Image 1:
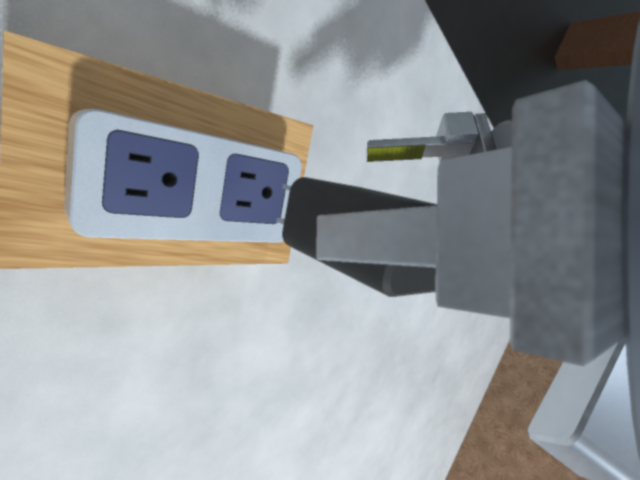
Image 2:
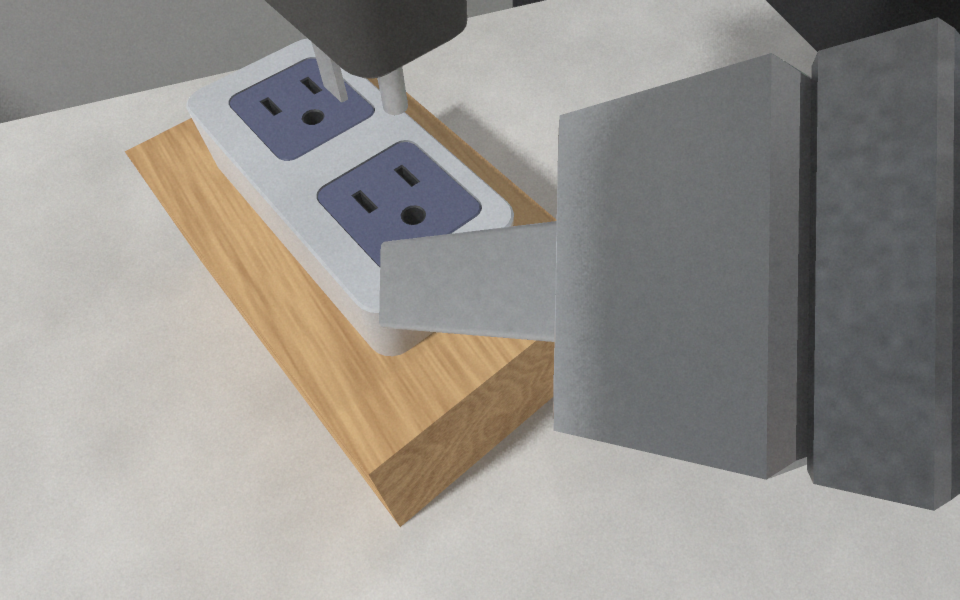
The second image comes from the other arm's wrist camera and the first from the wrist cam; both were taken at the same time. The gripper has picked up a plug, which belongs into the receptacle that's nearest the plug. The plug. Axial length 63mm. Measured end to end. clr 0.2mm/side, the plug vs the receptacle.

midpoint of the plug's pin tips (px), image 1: (296, 205)
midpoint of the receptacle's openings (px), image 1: (256, 191)
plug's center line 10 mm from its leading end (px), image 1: (312, 210)
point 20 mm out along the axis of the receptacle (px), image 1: (279, 199)
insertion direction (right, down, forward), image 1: [-0.62, -0.26, 0.74]
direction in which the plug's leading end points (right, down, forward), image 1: [-0.61, -0.27, 0.74]
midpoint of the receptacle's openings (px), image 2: (398, 200)
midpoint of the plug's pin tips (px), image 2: (378, 92)
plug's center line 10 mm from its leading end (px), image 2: (369, 48)
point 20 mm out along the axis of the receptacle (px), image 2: (387, 139)
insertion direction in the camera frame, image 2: [0.01, 0.52, 0.85]
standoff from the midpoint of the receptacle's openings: 32.5 mm
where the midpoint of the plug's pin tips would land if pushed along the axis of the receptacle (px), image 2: (398, 201)
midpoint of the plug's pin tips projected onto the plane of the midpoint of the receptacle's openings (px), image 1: (256, 191)

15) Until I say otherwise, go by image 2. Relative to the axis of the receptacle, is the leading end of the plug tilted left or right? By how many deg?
0°
